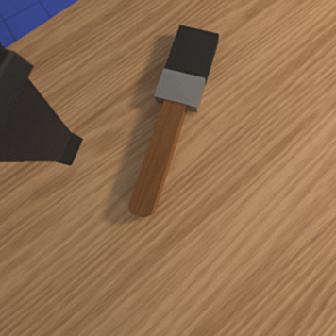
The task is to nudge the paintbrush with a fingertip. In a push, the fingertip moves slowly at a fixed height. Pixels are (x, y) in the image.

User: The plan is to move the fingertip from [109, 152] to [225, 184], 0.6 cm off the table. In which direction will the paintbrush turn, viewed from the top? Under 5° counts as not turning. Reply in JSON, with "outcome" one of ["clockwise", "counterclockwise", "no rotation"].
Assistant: {"outcome": "counterclockwise"}
